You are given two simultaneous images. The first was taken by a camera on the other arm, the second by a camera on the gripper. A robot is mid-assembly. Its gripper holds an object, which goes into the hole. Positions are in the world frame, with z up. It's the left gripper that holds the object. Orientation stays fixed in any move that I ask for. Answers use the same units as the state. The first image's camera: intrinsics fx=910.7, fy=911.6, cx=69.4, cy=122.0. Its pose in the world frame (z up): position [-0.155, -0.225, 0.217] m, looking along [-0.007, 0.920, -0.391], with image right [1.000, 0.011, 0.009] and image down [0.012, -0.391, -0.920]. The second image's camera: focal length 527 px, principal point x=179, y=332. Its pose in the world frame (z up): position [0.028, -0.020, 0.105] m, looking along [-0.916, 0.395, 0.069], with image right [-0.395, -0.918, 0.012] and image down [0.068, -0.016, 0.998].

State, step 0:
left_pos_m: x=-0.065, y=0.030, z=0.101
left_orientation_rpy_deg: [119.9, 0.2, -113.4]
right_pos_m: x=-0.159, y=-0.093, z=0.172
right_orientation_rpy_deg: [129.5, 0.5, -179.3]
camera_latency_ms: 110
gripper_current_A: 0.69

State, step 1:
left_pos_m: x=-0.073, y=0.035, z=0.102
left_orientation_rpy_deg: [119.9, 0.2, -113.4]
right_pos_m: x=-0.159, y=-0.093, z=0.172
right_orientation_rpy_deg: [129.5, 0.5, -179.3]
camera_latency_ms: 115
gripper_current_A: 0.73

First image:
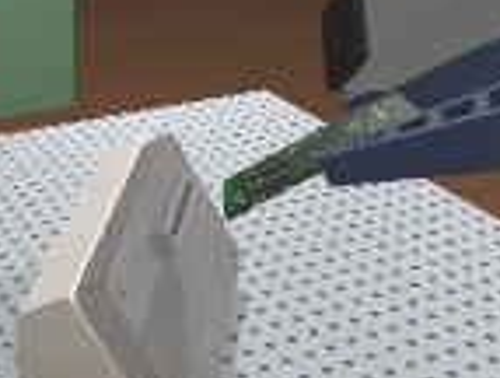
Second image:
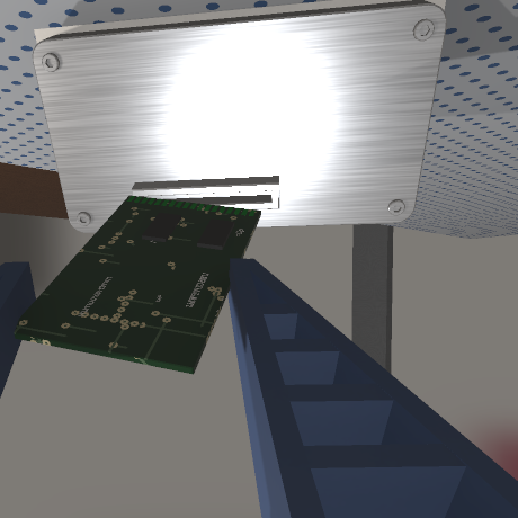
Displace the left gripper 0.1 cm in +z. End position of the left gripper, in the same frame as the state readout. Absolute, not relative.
x=-0.073, y=0.035, z=0.103

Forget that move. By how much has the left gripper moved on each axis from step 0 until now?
x=-0.008, y=0.005, z=0.001

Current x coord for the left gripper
-0.073 m
